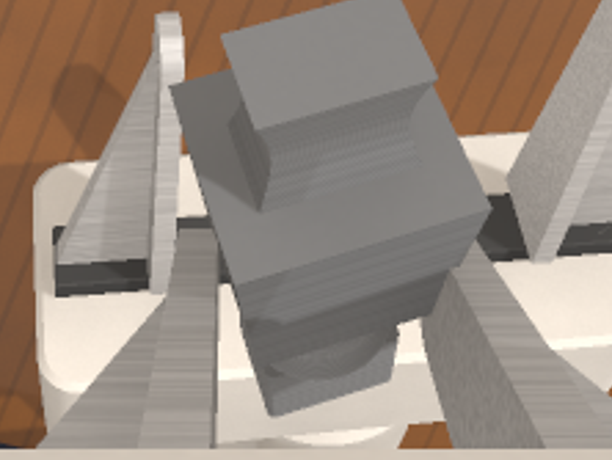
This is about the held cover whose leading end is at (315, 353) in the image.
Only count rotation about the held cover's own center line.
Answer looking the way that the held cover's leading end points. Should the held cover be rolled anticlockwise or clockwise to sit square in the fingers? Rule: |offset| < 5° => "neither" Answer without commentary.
clockwise
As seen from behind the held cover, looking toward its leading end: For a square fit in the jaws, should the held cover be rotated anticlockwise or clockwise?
clockwise
